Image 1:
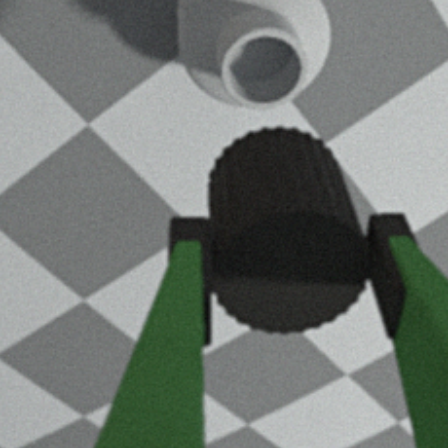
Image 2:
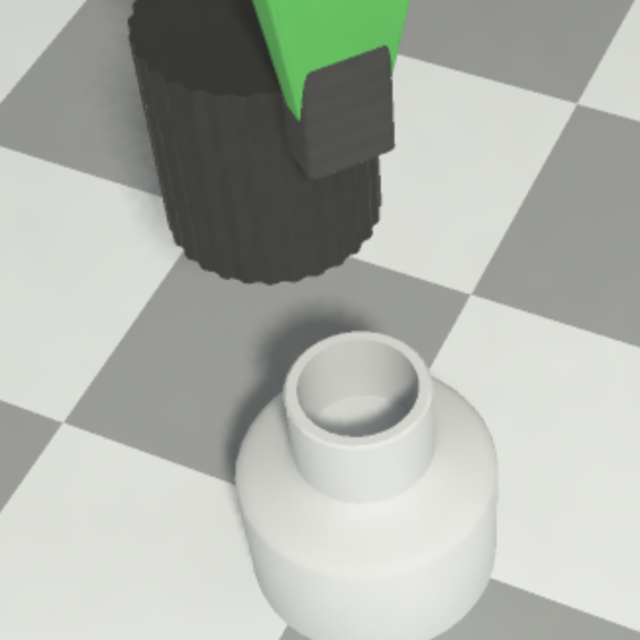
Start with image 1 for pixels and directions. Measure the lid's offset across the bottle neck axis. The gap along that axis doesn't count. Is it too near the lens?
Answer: No
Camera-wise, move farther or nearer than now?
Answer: Nearer
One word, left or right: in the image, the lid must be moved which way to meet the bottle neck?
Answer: right
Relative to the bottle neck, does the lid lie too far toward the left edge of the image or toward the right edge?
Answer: It lies too far toward the left edge.
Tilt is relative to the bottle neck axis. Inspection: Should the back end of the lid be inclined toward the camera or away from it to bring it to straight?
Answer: The back end should be inclined 2° away from the camera.
